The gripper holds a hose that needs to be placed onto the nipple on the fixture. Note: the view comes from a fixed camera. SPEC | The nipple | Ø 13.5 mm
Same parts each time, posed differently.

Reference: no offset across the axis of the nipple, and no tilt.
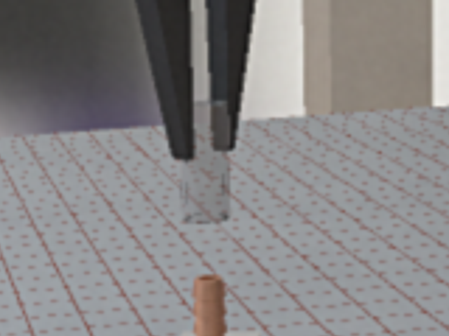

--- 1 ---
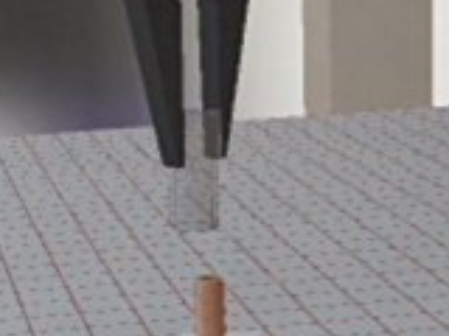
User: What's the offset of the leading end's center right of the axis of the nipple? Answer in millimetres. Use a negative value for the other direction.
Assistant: -4.8

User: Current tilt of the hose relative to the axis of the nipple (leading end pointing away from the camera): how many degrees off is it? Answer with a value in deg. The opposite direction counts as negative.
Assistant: -1

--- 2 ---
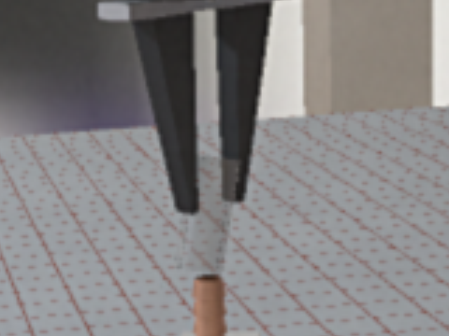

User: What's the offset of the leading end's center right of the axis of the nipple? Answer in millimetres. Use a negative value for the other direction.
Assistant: -3.9

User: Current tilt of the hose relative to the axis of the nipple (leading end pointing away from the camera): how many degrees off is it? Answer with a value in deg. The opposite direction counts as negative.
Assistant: -13

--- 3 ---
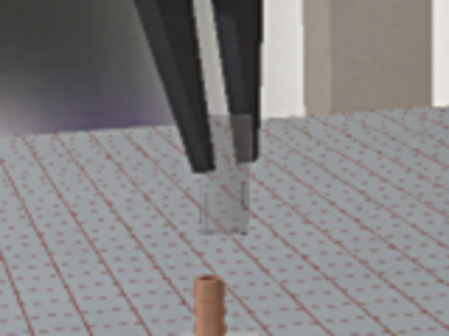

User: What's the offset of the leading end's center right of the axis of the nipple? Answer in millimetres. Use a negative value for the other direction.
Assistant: 6.2

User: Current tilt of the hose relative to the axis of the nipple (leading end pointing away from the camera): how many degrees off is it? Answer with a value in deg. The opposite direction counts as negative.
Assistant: -7

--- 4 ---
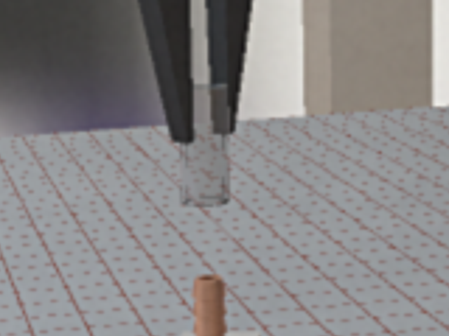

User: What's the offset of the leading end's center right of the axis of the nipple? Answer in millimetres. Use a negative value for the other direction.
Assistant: -0.1

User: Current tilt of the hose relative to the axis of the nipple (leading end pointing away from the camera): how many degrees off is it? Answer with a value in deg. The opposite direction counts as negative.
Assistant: 0

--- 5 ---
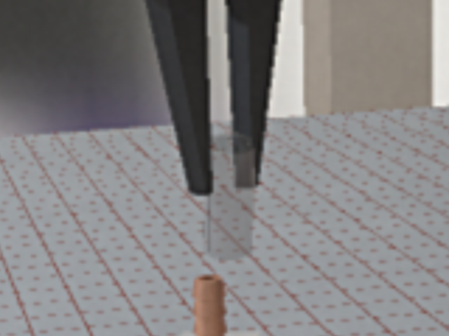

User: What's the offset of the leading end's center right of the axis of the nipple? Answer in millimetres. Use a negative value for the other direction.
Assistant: 7.6

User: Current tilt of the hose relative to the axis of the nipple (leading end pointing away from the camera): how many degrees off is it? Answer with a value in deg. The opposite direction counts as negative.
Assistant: 16

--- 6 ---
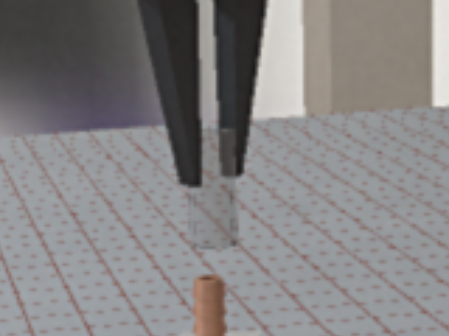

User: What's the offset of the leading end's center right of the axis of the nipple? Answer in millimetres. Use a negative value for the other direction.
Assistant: 2.8

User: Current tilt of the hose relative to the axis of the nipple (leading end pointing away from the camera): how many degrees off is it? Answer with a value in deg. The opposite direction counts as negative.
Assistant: -5

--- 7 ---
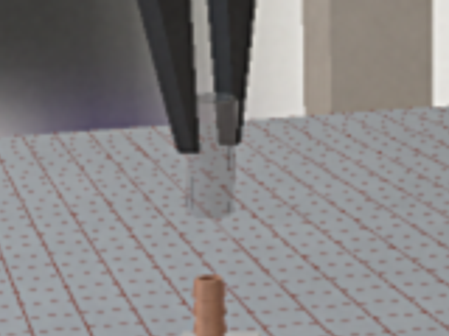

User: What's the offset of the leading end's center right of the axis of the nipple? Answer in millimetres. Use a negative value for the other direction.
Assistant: 1.2

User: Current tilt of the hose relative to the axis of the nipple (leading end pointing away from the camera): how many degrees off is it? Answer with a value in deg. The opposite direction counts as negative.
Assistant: 5
